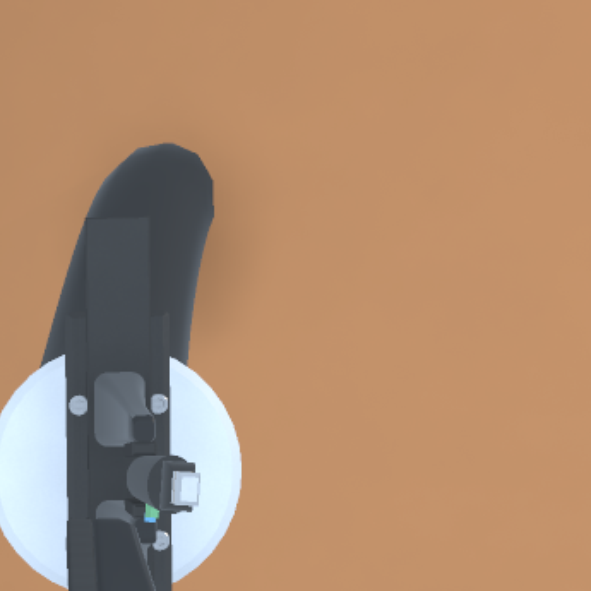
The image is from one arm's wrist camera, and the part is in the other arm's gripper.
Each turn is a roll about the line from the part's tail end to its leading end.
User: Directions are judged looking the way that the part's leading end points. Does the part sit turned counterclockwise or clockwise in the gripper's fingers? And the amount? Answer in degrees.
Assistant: Counterclockwise, 5°

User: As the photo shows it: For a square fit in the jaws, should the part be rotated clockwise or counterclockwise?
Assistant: Counterclockwise
